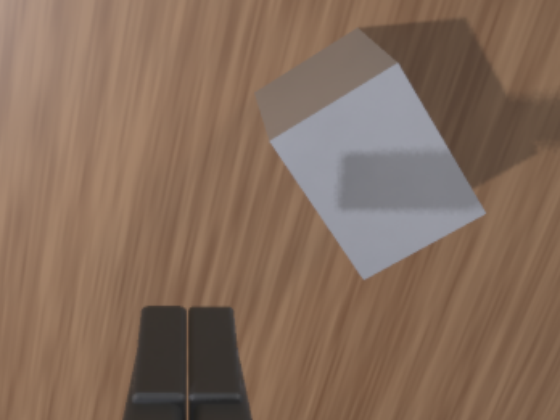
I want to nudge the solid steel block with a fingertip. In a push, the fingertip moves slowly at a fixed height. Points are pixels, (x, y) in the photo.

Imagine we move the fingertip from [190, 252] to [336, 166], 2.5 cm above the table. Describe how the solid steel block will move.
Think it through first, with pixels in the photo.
In the photo, it goes mostly right.
The center of mass is at [360, 148].
The push's line passes through the center of mass.
Pushing right, through the center of mass, slides it with almost no turn.
Answer: It slides along with almost no turn.
